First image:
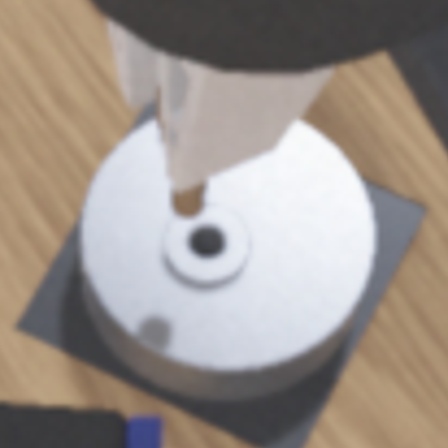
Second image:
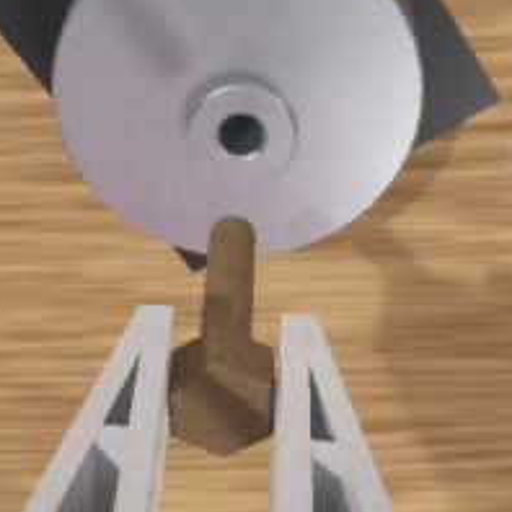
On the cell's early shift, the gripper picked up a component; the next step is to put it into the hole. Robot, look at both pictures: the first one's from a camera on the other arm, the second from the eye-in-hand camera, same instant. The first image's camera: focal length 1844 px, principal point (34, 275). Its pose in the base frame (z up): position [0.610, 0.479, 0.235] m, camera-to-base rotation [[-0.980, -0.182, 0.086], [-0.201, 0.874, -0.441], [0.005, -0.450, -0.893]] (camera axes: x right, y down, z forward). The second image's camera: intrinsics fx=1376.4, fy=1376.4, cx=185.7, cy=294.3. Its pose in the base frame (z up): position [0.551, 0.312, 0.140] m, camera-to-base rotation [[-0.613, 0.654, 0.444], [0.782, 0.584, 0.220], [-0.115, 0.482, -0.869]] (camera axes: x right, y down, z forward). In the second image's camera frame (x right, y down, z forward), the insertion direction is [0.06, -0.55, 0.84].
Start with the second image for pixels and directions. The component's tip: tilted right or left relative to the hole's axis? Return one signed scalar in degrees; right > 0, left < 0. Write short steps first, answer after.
Tip at (232, 235)
30 mm back along its center line: (222, 395)
If it were straight, that would be at (221, 394)
The difference has a component of 0.8 px right
At about 10.37 px/mm, that's 0.8 / 10.37 = 0.1 mm
Its rear end leans asin(0.1 / 30) = 0° that way
So: 0
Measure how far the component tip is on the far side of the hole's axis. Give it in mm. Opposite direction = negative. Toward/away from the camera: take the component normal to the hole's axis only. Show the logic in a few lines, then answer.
The second image: tip at (232, 235), hole at (241, 137)
The first image: tip at (187, 204), hole at (207, 241)
Let g be the gap along the axis, d the offset away from the second image's camera, and s the offset to the right in the second image
s ≈ -0.2 mm
In the second image it looks 11.3 mm out along the axis: 0.45 g + 0.89 d = 11.3
In the first image it looks 5.1 mm out along the axis: 0.4 g - 0.49 d - 0.77 s = 5.1
Solving: g = 17.2 mm, d = 4.0 mm
So: +4.0
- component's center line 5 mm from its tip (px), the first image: (189, 189)
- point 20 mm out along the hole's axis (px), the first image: (214, 186)
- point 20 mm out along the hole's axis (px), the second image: (235, 218)
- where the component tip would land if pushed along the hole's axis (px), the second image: (237, 165)
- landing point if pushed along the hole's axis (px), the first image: (183, 249)
